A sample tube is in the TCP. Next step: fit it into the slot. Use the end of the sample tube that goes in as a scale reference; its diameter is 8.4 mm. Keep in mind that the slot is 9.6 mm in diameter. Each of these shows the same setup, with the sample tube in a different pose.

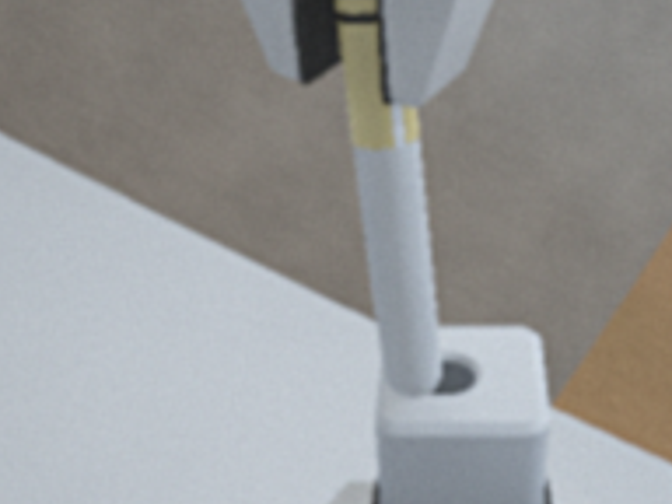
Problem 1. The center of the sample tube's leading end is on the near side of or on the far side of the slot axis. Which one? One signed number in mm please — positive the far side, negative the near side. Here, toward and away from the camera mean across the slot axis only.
-7.3
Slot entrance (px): (444, 372)

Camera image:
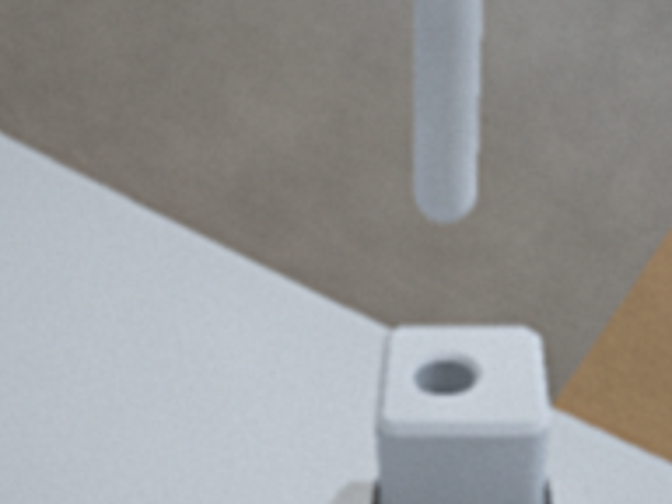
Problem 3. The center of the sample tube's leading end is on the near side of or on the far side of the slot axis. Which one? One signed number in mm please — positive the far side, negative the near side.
1.6
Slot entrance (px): (444, 372)

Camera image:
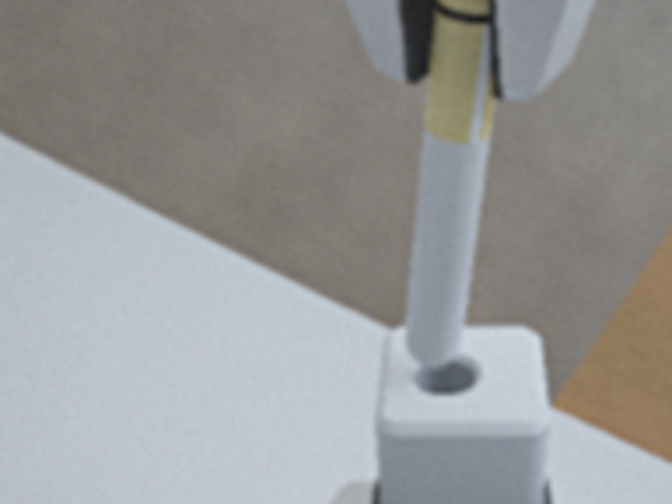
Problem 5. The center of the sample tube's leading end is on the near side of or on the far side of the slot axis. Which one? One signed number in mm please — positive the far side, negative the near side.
-0.5
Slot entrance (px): (444, 372)

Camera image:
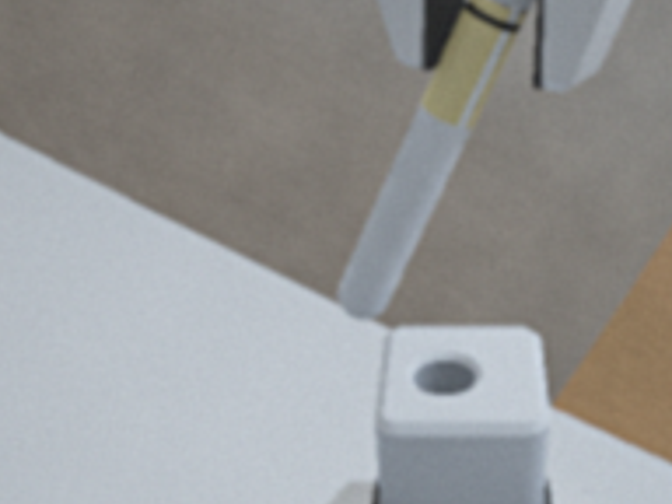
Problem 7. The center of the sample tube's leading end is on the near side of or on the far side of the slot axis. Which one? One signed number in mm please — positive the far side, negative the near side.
16.9
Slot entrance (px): (444, 372)

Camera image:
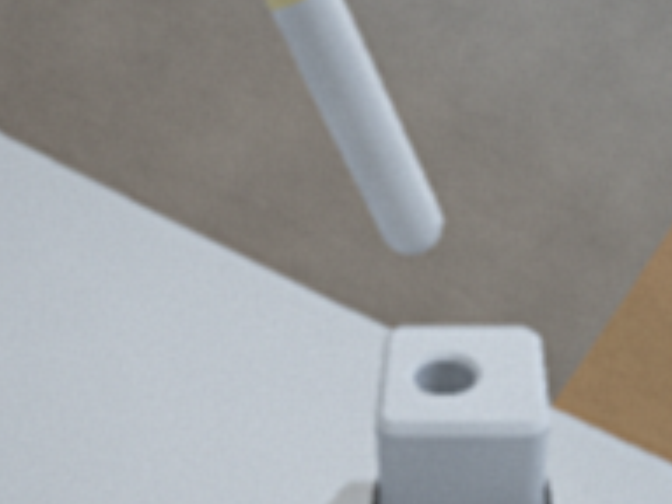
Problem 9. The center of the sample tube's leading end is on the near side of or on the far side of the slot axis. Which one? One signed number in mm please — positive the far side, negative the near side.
-3.2
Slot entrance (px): (444, 372)

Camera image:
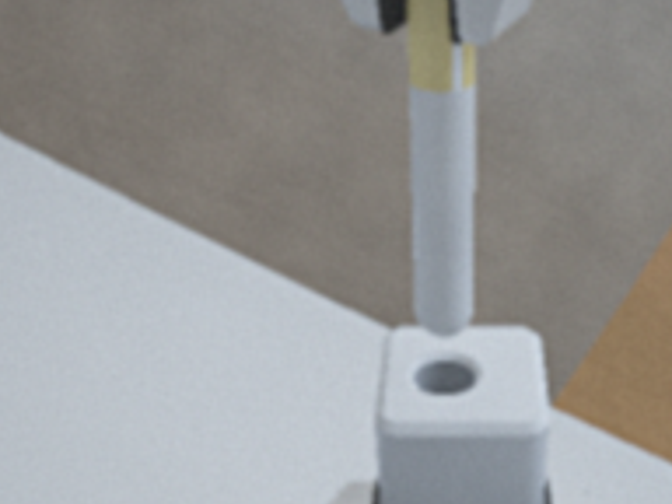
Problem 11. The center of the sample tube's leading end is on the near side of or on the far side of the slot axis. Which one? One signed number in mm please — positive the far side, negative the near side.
0.0
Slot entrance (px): (444, 372)

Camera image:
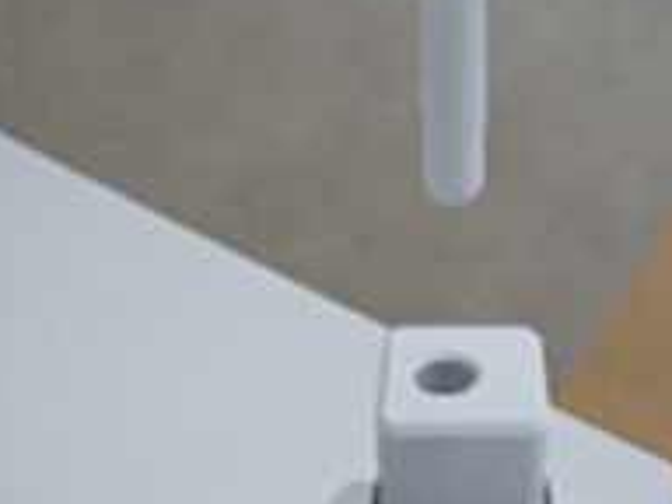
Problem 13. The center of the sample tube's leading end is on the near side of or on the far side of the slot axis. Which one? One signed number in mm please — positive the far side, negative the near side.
4.8
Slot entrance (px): (444, 372)
